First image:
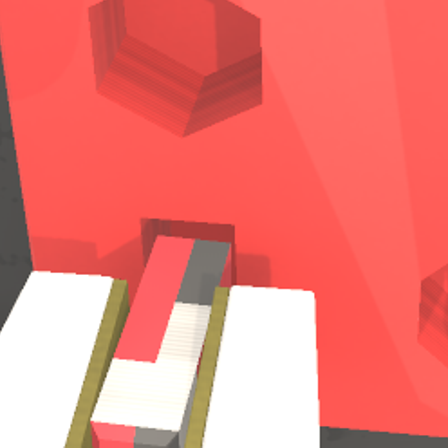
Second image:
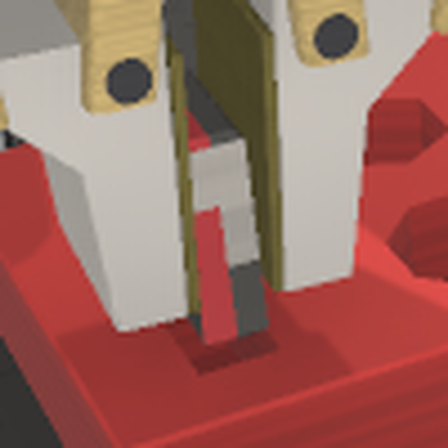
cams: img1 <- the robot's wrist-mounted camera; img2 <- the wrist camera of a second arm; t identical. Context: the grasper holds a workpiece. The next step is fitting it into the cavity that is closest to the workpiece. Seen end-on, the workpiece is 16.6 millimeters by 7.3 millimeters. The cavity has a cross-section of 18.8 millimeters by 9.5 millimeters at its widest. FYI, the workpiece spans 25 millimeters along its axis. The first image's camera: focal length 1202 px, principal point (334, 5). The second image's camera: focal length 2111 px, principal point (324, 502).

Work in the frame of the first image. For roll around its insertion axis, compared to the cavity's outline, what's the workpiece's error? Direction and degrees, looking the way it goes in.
Clockwise 1.9°

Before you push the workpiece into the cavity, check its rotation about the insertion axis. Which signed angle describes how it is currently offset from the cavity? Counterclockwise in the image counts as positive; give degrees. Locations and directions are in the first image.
-1.9°

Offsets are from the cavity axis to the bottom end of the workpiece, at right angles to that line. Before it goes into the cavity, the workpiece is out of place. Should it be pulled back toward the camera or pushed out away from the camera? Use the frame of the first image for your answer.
Pushed out

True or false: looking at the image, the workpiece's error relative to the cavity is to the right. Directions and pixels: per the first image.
True

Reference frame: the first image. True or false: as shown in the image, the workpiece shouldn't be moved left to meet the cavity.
False

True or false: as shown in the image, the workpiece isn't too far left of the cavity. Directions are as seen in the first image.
True
